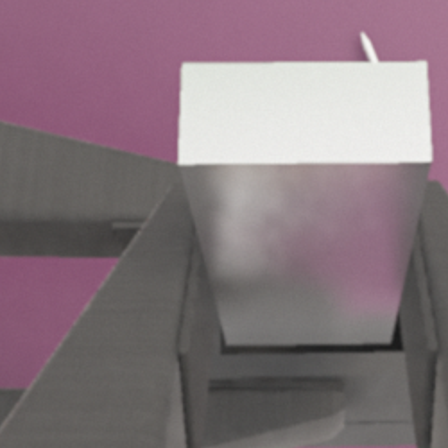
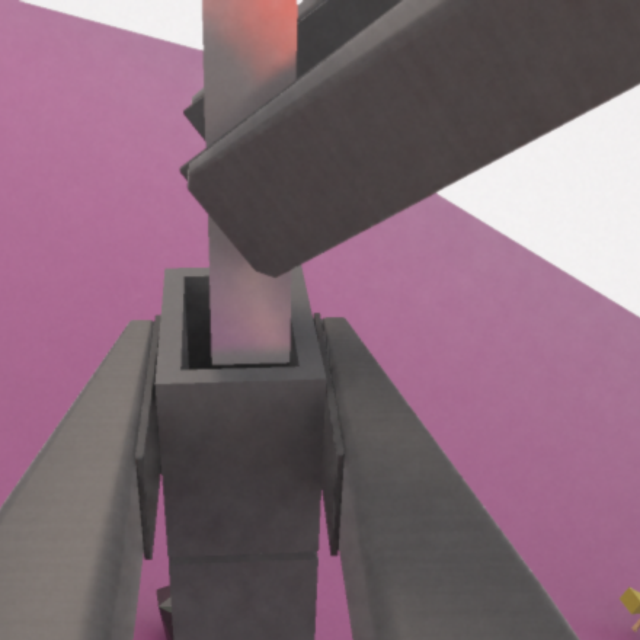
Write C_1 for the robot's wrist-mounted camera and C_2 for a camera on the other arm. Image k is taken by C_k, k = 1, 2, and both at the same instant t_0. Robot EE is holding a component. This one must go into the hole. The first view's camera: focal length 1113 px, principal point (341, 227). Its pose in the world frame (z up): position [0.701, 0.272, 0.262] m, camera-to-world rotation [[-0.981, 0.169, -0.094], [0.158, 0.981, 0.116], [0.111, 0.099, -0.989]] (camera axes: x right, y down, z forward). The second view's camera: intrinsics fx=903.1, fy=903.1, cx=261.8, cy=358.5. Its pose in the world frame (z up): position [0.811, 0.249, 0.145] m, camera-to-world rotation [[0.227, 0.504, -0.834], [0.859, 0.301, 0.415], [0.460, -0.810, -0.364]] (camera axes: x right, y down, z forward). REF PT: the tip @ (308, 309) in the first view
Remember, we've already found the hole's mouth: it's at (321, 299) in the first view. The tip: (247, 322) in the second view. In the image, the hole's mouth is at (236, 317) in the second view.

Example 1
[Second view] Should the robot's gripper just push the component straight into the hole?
Yes. It's lined up and straight, so guide it straight in.
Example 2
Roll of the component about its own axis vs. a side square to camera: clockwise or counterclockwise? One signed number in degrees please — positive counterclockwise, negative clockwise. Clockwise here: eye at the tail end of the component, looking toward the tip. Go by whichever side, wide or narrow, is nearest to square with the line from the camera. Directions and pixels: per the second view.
+2
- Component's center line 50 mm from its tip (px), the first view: (306, 168)
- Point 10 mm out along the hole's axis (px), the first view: (321, 277)
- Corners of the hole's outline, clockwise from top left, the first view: (222, 248), (417, 246), (422, 351), (220, 354)
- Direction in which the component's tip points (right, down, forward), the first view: [-0.02, 0.37, 0.93]
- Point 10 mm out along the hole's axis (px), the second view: (235, 258)
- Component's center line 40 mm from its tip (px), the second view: (245, 52)
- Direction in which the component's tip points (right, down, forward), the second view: [0.00, 0.86, 0.52]
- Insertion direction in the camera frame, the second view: [0.00, 0.86, 0.52]
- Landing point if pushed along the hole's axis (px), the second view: (247, 323)
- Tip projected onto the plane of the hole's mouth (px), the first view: (308, 309)
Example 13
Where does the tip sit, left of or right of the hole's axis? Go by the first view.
Left
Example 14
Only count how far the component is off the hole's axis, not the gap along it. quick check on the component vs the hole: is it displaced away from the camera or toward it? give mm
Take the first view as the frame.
toward the camera, 1.6 mm
